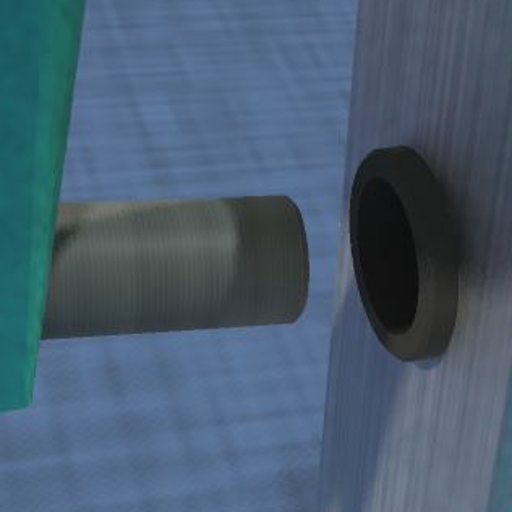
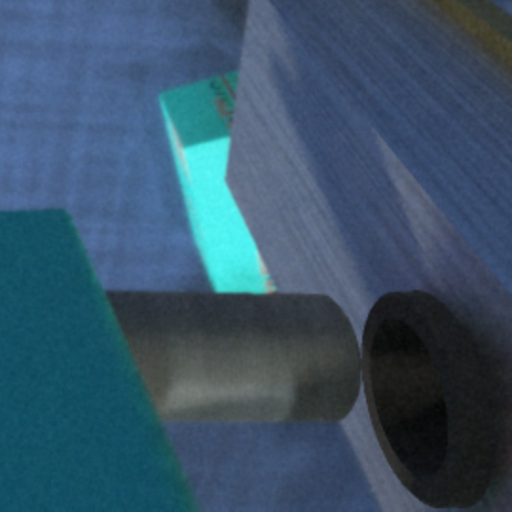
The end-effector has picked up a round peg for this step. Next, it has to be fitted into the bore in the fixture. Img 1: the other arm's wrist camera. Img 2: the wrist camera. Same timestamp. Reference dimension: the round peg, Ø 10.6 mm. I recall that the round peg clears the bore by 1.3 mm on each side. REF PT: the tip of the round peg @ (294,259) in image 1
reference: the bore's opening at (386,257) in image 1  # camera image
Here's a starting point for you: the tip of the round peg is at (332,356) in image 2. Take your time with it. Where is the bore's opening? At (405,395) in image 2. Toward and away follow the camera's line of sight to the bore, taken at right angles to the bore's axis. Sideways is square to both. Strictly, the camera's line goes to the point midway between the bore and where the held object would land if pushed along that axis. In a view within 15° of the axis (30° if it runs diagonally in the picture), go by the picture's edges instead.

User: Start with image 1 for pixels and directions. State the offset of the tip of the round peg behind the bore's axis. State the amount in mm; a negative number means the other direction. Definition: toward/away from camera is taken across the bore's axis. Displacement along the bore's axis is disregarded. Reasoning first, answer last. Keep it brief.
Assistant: Image 1: tip at (294,259), bore at (386,257)
Image 2: tip at (332,356), bore at (405,395)
Let g be the gap along the axis, d the offset away from image 1's camera, and s the offset downward in image 1
s ≈ -0.9 mm
In image 1 it looks 7.5 mm out along the axis: 0.94 g + 0.35 d = 7.5
In image 2 it looks -3.4 mm across the axis (down is positive): -0.97 d - 0.23 s = -3.4
Solving: g = 6.6 mm, d = 3.7 mm
Answer: +3.7

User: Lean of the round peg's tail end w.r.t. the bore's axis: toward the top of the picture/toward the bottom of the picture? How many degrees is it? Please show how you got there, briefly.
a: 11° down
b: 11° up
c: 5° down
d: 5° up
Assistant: Tip at (294,259)
10 mm back along its center line: (172,265)
If it were straight, that would be at (175,276)
The difference has a component of 11.8 px toward the top of the picture
At about 12.54 px/mm, that's 11.8 / 12.54 = 0.9 mm
Its tail end leans asin(0.9 / 10) = 5° that way, so its tip points toward the bottom of the picture
Answer: d

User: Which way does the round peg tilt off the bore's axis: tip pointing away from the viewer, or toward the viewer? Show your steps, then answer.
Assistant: If it were straight, the round peg would be seen about 73° from end-on
It's seen about 76° from end-on
Its tail end leans 76 - 73 = 3° away from the viewer, so its tip points toward the viewer
Answer: Toward

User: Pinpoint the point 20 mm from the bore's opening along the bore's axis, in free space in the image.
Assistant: (145,293)

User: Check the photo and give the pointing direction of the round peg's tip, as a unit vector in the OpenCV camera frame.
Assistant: [0.93, -0.07, 0.37]

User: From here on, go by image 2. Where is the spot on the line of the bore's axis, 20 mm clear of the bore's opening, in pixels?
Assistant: (181,403)

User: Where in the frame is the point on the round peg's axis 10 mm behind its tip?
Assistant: (222,355)

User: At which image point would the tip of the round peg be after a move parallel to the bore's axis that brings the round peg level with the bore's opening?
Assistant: (406,353)

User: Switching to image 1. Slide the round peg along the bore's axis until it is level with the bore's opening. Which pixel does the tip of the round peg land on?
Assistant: (369,248)
